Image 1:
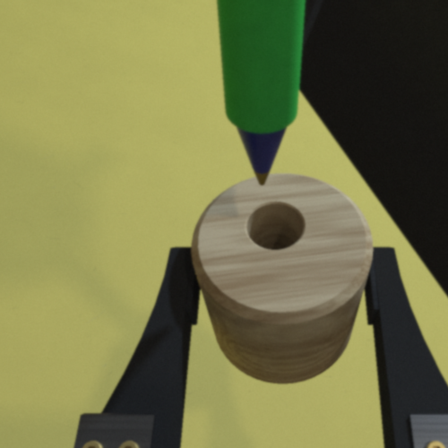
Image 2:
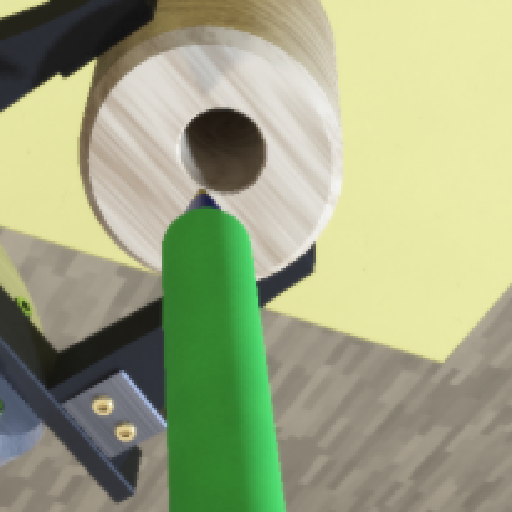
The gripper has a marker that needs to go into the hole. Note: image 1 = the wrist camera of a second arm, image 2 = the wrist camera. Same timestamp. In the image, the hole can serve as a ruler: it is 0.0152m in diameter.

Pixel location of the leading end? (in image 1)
(261,183)

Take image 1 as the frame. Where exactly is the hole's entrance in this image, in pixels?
(275,225)

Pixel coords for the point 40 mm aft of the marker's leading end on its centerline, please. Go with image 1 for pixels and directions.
(261,9)

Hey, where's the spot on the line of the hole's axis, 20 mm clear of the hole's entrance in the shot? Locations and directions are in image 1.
(273,173)

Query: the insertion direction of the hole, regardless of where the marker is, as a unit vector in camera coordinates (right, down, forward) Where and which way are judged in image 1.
[0.01, 0.54, 0.84]

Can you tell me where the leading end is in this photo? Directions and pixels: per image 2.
(201,192)

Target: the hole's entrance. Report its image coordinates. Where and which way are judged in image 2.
(222,152)

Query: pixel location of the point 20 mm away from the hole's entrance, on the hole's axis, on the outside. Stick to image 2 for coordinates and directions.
(218,204)

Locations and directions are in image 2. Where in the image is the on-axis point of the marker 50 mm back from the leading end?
(214,353)

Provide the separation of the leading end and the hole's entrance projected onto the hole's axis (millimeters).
18.6 mm

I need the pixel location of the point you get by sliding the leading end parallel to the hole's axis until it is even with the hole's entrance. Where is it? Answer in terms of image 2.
(206,144)

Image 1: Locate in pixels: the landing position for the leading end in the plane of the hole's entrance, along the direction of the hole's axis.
(264,230)

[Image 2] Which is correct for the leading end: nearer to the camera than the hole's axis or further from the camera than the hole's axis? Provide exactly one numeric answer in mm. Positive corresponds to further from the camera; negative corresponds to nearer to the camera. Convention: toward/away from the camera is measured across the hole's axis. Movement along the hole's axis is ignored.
-1.1

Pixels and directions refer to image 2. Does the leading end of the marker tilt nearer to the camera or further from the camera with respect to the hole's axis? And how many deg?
Further, 0.8°

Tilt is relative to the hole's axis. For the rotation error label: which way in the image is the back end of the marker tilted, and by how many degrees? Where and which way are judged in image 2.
Right, 4.4°

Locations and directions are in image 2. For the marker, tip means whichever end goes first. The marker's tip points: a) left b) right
a

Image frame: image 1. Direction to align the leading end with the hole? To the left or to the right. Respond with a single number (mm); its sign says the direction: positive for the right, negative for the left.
2.8

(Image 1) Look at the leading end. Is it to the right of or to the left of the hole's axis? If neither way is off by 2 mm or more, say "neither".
Left
